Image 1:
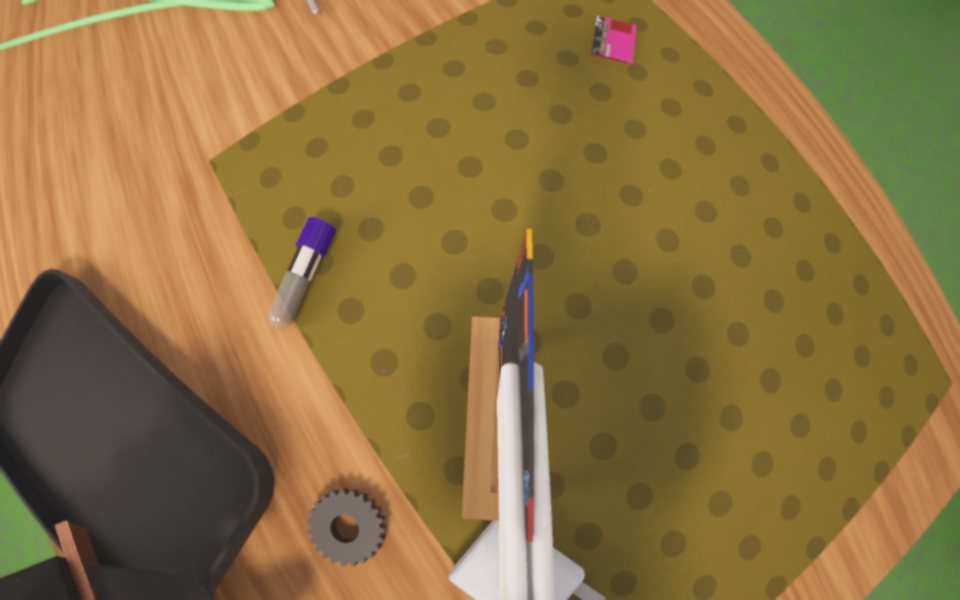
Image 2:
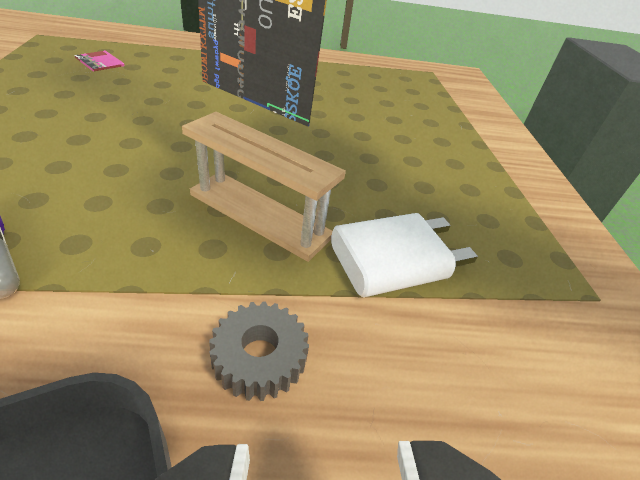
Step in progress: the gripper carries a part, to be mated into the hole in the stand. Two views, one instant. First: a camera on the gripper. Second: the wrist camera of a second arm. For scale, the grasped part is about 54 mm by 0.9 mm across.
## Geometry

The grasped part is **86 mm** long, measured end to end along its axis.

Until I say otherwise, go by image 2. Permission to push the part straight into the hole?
Not yet. Turn the part 2 degrees clockwise, as seen from its rear end. Shift the part 3.0 mm right and 2.4 mm to the near side. Then guide it straight in.
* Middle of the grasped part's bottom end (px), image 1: [500, 402]
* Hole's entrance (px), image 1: [497, 416]
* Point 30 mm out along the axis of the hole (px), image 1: [501, 412]
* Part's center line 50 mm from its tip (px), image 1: [513, 393]
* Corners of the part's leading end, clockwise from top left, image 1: [499, 325], [501, 325], [501, 480], [498, 480]
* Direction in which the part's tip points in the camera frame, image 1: [-0.02, 0.23, 0.97]
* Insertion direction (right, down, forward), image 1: [-0.01, 0.25, 0.97]
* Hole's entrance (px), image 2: [260, 146]
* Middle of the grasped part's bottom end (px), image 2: [253, 102]
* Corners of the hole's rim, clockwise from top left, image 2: [211, 125], [215, 123], [313, 169], [310, 172]
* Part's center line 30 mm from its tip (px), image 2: [256, 22]
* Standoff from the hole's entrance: 18.4 mm
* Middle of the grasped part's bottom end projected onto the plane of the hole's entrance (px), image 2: [253, 143]
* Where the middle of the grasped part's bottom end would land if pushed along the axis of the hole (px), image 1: [498, 405]
